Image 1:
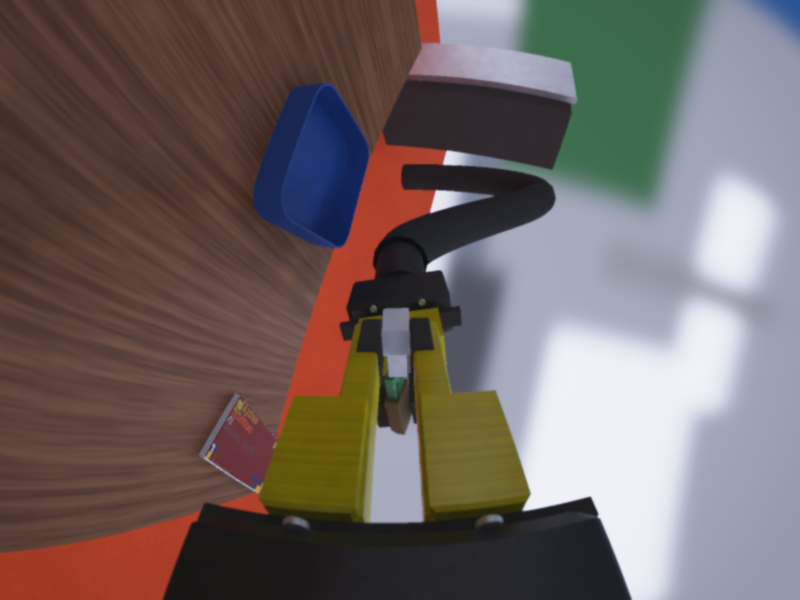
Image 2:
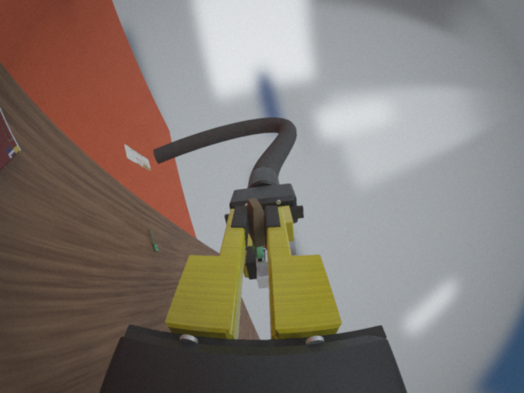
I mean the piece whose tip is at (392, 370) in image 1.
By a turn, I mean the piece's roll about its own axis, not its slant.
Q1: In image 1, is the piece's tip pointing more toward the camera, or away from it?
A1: Toward
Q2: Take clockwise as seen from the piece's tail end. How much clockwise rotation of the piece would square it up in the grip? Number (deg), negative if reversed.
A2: +17
